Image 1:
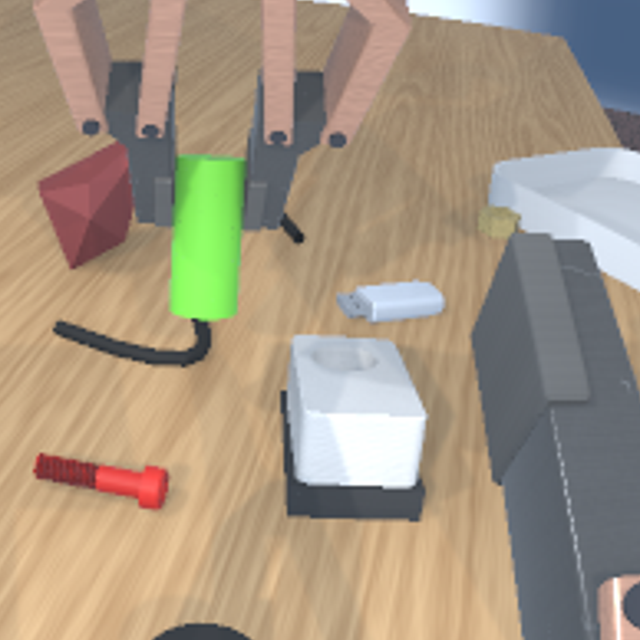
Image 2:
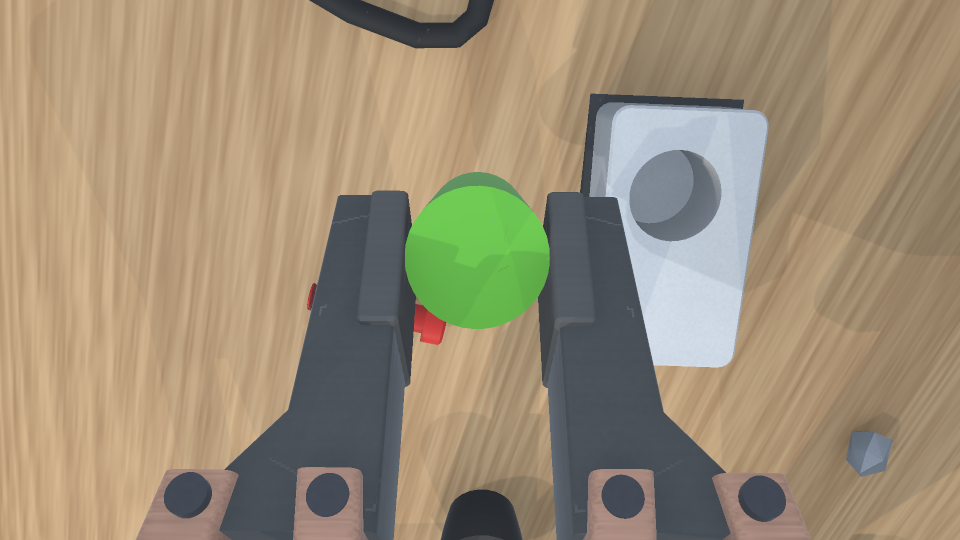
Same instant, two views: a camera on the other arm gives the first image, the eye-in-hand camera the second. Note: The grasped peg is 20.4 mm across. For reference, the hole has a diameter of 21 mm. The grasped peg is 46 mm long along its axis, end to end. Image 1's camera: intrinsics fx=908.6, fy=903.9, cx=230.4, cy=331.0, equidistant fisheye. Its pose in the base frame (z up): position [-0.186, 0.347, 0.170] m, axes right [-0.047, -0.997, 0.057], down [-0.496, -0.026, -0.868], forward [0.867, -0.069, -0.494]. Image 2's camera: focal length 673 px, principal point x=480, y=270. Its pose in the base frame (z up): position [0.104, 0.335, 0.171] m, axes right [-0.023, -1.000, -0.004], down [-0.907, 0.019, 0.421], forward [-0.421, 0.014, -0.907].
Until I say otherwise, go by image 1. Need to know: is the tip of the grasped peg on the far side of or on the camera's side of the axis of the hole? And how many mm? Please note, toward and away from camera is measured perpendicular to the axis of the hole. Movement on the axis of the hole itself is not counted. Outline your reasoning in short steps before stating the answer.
Image 1: leading end at x=203, y=310, hole at x=344, y=358
Image 2: leading end at x=477, y=221, hole at x=675, y=196
Let g be the gap along the axis, d the offset away from image 1's camera, and s the offset to the right in image 1
s ≈ -44.3 mm
In image 1 it looks 9.4 mm out along the axis: 0.93 g + 0.36 d + 0.03 s = 9.4
In image 2 it looks 24.5 mm across the axis (down is positive): -0.92 d - 0.39 s = 24.5
Solving: g = 14.6 mm, d = -7.9 mm
Answer: Camera's side, 7.9 mm

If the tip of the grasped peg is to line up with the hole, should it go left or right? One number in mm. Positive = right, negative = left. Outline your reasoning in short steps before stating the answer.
Leading end at x=203, y=310, hole at x=344, y=358
Gap along the axis ≈ 14.6 mm
Pushed straight in, it lands at x=201, y=355
Its miss has a component of 143.5 px left
Scale that way ≈ 3.24 px/mm
Offset = 143.5 / 3.24 = 44.3 mm
Answer: 44.3

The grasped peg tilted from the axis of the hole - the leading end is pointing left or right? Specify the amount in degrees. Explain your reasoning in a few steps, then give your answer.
Leading end at x=203, y=310
30 mm back along its center line: x=208, y=212
If it were straight, that would be at x=208, y=214
The difference has a component of 1.0 px left
At about 3.41 px/mm, that's 1.0 / 3.41 = 0.3 mm
Its rear end leans asin(0.3 / 30) = 1° that way, so its leading end points right
Answer: Right, 1 degree

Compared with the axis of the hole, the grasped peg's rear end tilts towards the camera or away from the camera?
Away
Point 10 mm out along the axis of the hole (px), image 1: x=347, y=328
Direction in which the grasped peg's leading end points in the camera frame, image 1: [-0.06, 0.96, 0.26]
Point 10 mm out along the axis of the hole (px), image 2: x=688, y=204
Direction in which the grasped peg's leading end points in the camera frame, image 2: [0.00, -0.18, 0.98]
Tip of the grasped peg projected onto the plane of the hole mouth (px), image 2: x=477, y=208
